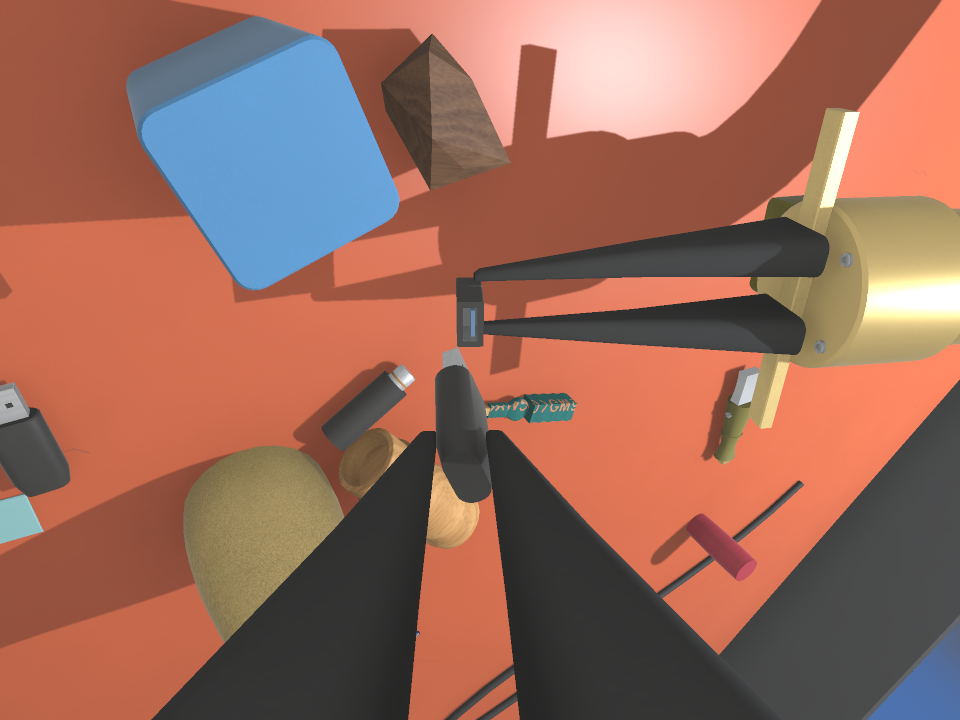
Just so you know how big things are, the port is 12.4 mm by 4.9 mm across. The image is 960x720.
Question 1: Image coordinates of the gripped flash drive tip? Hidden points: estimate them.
[458, 367]

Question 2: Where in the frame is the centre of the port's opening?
[470, 324]

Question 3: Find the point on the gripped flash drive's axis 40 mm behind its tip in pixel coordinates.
[466, 467]

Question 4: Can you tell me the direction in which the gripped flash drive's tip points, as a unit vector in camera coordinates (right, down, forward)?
[-0.07, -0.52, 0.85]

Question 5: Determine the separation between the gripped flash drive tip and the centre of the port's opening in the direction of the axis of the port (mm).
43 mm

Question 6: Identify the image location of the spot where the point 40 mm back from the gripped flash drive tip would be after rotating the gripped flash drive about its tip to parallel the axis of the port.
[459, 460]

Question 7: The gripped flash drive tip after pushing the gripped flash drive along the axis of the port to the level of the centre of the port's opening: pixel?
[457, 302]

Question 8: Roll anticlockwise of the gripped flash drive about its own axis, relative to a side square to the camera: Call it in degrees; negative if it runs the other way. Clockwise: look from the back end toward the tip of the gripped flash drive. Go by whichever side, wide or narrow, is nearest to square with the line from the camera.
18

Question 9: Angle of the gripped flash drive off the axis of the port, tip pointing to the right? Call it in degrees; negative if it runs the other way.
-2

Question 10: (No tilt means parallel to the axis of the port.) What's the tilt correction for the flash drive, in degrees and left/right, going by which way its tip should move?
2° right

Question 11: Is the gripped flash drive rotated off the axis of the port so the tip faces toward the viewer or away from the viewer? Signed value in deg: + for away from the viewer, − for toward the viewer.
-3

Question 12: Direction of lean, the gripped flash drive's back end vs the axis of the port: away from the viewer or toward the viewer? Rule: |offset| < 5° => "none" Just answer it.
none

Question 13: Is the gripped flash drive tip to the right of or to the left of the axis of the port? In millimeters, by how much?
left, 4 mm

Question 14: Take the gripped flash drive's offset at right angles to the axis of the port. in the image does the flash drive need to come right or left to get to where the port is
right

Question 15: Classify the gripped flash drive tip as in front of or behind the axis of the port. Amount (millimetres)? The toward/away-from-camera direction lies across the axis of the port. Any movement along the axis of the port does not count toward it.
in front, 8 mm

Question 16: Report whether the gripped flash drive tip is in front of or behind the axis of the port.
in front

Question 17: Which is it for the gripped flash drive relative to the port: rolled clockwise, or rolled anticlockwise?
anticlockwise

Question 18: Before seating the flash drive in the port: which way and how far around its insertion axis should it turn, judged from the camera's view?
clockwise 21°

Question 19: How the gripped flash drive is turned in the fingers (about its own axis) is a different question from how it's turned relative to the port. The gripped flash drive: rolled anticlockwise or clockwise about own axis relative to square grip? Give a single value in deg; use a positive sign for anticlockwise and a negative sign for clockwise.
21
